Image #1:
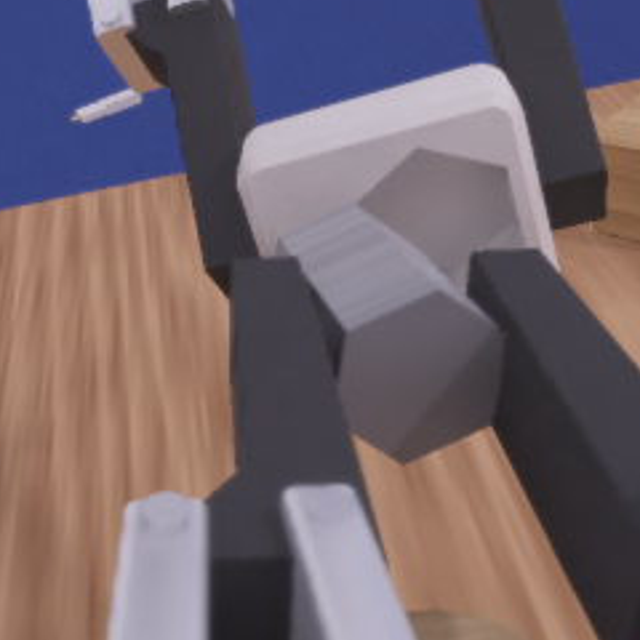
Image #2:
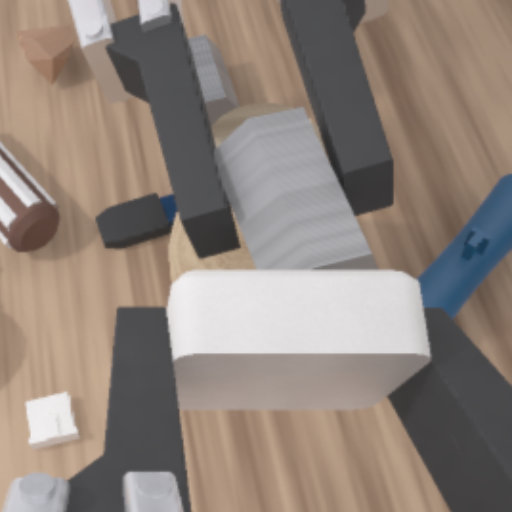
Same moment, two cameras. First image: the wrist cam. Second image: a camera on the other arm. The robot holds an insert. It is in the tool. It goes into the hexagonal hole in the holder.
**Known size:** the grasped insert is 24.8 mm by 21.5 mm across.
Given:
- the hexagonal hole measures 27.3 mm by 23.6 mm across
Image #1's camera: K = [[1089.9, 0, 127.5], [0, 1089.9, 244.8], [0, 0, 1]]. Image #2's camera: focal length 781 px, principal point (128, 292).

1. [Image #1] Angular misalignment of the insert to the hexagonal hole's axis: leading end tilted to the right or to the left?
Left
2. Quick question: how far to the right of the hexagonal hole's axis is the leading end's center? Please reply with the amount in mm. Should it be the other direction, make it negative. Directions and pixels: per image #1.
-16
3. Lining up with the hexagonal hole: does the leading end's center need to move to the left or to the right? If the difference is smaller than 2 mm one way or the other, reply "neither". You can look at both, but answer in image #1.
Right
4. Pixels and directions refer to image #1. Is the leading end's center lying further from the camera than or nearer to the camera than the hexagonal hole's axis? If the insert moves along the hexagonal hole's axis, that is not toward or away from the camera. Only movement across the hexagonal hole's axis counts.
Further
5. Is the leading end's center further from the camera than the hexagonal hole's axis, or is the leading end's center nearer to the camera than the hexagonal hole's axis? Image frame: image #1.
Further
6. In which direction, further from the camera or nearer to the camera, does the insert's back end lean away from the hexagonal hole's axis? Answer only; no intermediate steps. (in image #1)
Nearer
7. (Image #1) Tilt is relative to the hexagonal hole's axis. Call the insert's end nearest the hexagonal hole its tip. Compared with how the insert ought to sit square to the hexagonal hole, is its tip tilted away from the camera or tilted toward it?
Away from the camera
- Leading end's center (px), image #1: (338, 277)
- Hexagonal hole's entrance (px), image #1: (438, 226)
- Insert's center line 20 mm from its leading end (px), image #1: (381, 330)
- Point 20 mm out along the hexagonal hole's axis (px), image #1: (451, 284)
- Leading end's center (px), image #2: (324, 284)
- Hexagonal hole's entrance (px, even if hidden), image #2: (247, 305)
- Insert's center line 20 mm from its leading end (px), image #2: (288, 201)
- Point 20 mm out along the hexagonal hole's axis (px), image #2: (240, 214)
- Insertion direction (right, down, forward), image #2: [0.00, 0.92, -0.38]
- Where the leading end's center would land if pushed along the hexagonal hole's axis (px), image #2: (327, 309)
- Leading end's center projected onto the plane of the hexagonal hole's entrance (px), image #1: (338, 262)
